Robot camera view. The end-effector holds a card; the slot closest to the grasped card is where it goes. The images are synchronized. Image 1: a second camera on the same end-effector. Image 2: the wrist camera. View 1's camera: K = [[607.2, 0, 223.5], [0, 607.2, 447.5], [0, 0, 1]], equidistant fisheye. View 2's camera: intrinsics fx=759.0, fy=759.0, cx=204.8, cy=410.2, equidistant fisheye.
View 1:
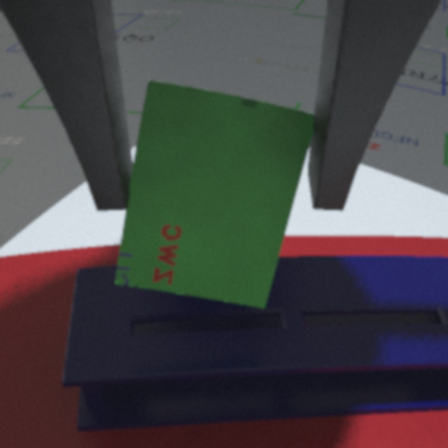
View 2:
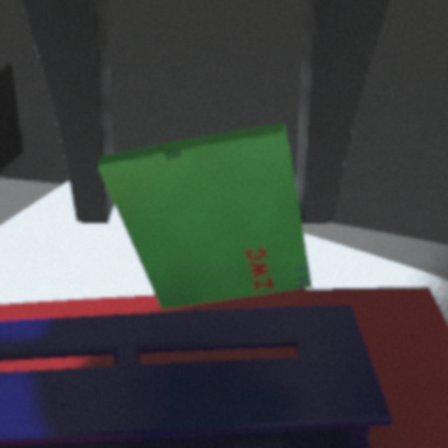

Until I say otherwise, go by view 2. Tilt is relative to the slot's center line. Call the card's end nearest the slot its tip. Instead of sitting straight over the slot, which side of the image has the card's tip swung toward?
Right

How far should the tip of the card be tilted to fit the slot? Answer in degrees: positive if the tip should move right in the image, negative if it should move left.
-11°

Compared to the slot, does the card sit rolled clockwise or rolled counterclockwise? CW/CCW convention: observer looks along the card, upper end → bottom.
Clockwise

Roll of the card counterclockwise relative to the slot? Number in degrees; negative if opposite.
-4

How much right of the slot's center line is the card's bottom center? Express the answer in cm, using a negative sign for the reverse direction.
+0.24

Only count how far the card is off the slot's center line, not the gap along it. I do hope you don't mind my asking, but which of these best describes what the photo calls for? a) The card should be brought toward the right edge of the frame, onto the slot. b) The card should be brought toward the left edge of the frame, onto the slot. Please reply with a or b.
b

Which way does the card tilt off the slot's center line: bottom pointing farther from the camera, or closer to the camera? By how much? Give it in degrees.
Farther, 18 deg

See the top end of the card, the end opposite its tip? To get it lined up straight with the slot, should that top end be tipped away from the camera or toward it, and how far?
Away from the camera, 18 degrees.

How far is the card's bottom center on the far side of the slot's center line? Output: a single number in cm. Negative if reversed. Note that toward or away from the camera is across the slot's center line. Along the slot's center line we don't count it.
+0.30
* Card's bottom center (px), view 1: (190, 293)
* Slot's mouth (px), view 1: (207, 320)
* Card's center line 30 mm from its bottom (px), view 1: (230, 108)
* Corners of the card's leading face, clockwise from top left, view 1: (116, 278), (263, 303), (264, 309), (114, 284)
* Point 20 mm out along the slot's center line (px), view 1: (205, 227)
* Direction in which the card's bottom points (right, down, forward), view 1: [-0.21, 0.76, 0.62]
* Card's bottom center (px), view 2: (235, 293)
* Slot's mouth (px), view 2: (219, 350)
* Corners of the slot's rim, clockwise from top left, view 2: (139, 346), (296, 339), (300, 354), (139, 361)
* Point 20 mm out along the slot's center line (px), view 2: (221, 243)
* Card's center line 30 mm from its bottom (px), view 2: (193, 154)
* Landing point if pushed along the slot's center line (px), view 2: (234, 339)
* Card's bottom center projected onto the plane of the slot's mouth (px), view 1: (192, 332)

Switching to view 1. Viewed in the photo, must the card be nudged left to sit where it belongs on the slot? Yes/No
No

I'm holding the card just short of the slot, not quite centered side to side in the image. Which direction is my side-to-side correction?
Rightward.

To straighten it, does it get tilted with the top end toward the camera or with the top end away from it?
Top toward

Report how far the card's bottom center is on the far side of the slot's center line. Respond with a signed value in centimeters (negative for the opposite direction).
-0.27

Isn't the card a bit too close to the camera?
Yes
